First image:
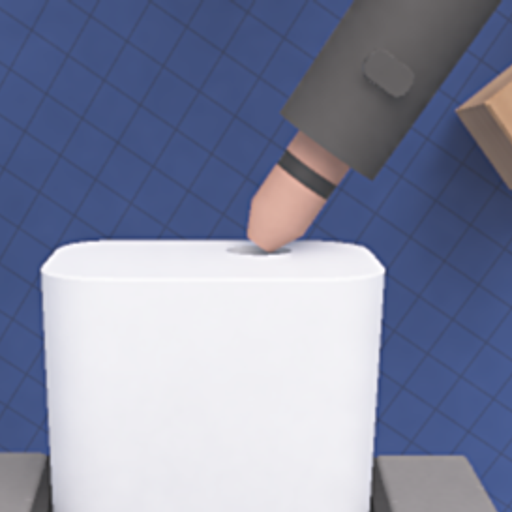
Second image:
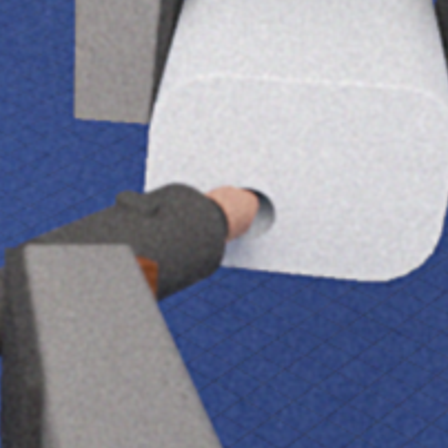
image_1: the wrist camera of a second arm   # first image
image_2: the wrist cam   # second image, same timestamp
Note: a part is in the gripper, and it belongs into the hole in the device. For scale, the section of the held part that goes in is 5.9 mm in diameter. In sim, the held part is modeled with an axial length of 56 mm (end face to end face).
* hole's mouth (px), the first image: [258, 250]
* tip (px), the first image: [259, 243]
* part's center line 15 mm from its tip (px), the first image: [353, 107]
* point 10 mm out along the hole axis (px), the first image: [261, 144]
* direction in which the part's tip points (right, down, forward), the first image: [-0.55, 0.75, 0.36]
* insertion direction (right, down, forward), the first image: [0.00, 0.93, 0.37]
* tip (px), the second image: [246, 203]
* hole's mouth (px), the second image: [245, 214]
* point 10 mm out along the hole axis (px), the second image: [240, 257]
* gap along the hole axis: 0.9 mm
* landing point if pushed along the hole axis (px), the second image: [247, 200]
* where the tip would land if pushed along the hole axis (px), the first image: [259, 253]
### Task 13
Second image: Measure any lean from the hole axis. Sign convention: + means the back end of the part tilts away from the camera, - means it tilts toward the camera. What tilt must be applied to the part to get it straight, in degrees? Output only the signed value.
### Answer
+4
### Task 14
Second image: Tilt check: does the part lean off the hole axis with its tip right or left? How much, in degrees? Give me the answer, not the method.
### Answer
34 degrees right
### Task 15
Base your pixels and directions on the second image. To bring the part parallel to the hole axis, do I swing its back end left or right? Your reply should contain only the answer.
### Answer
right
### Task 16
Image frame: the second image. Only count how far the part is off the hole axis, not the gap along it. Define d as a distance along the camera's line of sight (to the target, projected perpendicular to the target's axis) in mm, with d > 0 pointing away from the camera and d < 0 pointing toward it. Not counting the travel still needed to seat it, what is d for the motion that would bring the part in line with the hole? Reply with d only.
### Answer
1.7
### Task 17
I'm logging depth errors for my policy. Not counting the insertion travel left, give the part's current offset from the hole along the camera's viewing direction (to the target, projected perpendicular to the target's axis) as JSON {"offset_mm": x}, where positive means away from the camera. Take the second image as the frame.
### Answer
{"offset_mm": -1.7}
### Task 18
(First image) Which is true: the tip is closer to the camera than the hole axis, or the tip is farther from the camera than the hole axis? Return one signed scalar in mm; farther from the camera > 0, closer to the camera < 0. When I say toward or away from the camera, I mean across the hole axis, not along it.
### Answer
-1.7
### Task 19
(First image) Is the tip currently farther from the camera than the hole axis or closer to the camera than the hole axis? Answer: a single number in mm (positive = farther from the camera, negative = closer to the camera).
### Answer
-1.7
